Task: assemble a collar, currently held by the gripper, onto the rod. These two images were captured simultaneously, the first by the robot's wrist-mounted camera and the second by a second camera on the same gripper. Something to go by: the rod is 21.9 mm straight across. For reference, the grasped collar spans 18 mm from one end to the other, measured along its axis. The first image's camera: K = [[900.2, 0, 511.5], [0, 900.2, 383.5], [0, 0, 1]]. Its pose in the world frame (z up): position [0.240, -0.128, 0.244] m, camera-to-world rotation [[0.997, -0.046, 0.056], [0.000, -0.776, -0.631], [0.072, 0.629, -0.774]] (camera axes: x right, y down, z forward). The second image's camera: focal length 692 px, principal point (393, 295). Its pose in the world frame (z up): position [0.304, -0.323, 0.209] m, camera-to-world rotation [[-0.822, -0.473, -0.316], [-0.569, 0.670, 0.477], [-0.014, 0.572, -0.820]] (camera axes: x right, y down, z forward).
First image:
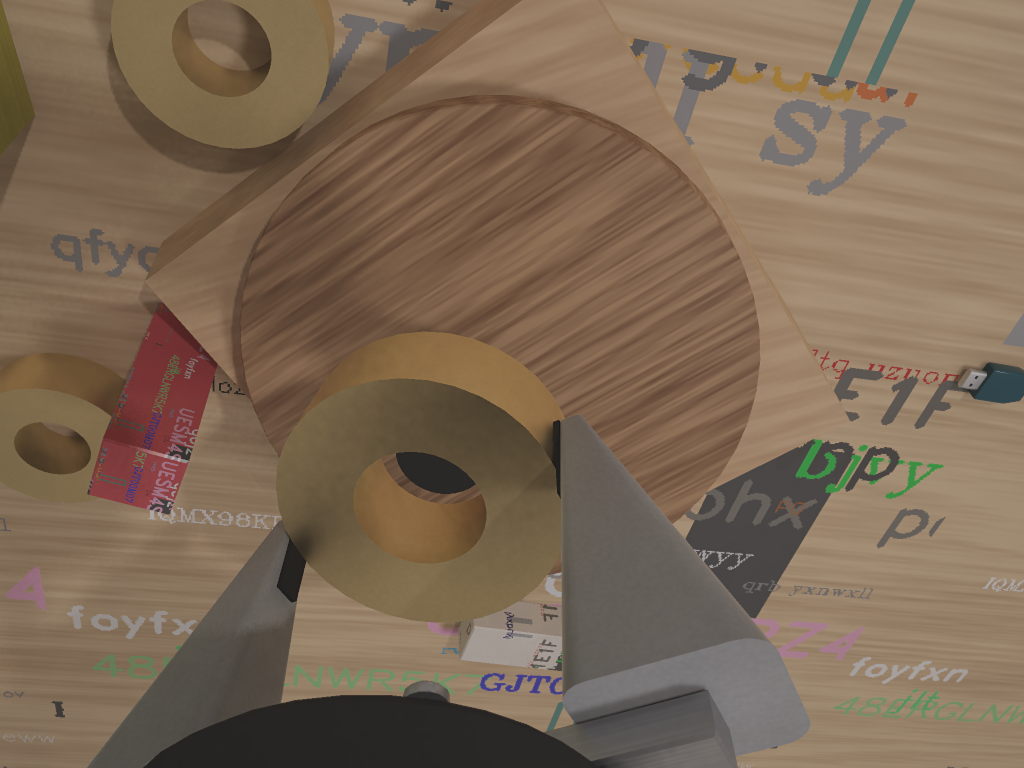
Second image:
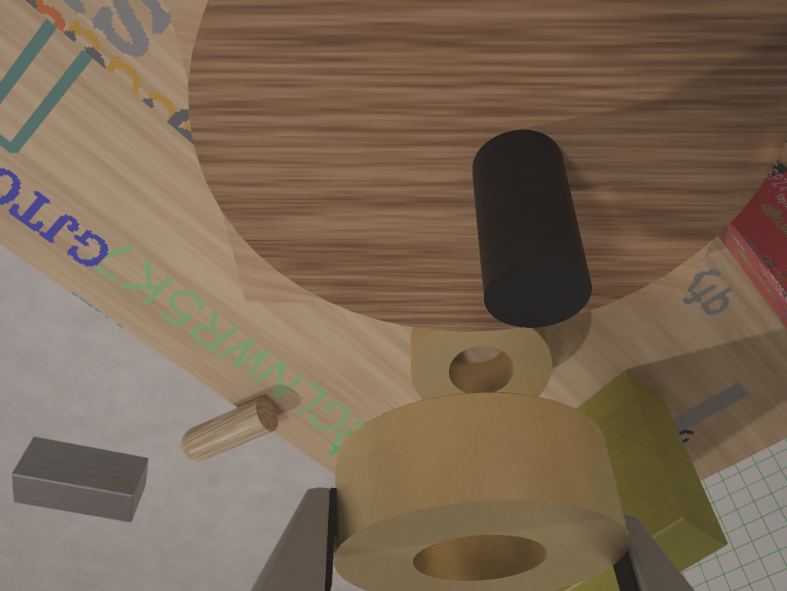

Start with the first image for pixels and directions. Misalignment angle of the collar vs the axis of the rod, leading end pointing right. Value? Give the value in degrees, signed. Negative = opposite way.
2

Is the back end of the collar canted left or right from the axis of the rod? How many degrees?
Left, 2°

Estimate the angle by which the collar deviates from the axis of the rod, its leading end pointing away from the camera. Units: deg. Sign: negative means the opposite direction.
-2

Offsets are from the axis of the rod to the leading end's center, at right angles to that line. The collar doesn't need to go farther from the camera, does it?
Yes, it does.

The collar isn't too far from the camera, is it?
No, it isn't.
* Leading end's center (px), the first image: (439, 453)
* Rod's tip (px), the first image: (442, 454)
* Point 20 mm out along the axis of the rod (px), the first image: (428, 503)
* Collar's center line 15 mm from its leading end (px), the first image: (423, 498)
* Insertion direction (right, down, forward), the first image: [0.08, -0.45, 0.89]
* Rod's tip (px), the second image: (537, 295)
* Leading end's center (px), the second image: (468, 461)
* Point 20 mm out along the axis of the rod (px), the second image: (550, 377)
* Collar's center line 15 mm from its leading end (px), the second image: (477, 539)
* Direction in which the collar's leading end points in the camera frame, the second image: [-0.03, -0.77, 0.64]
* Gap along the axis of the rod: 30.7 mm
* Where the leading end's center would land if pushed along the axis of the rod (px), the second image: (461, 333)
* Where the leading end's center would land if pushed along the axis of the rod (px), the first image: (460, 380)

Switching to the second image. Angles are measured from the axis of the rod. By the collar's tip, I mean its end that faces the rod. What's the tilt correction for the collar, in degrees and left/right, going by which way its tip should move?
2° right

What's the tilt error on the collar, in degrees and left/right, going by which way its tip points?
2° left

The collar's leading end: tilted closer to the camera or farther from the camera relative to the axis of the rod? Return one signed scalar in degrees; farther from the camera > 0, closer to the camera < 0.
-1
